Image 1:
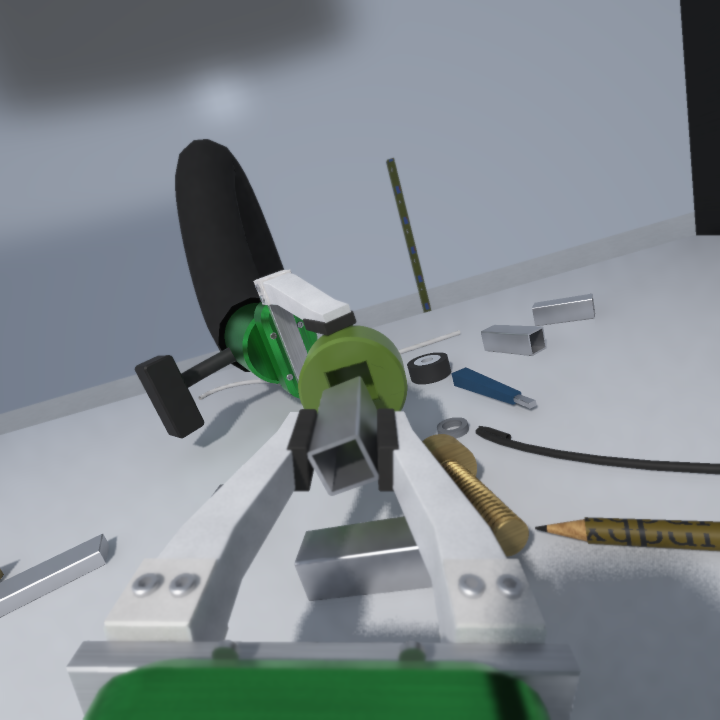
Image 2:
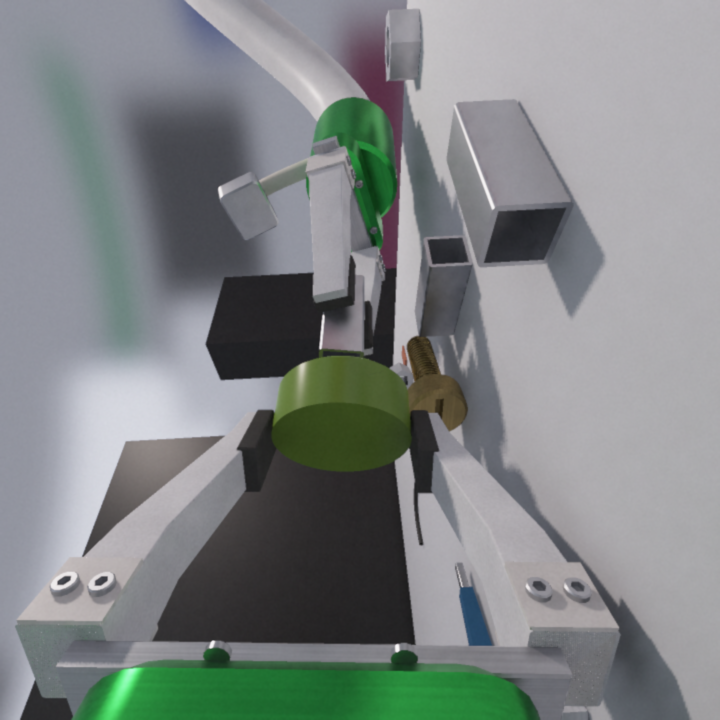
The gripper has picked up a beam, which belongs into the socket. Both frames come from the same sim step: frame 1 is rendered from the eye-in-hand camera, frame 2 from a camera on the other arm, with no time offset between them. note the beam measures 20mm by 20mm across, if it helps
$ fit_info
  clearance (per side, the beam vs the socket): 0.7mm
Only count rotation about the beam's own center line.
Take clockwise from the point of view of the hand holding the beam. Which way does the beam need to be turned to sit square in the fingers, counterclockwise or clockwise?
Clockwise
